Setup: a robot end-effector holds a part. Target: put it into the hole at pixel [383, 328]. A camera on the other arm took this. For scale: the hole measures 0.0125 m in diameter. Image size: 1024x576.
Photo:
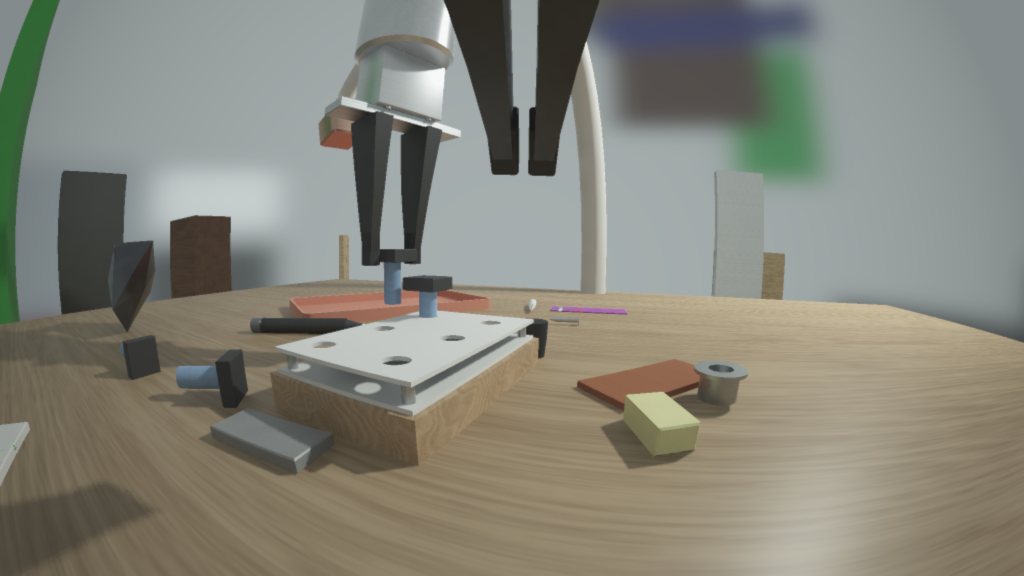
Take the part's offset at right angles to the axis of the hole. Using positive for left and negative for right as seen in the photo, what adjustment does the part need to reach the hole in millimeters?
+6.0 mm

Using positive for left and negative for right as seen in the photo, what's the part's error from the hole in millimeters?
-6.0 mm

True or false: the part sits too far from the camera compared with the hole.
True
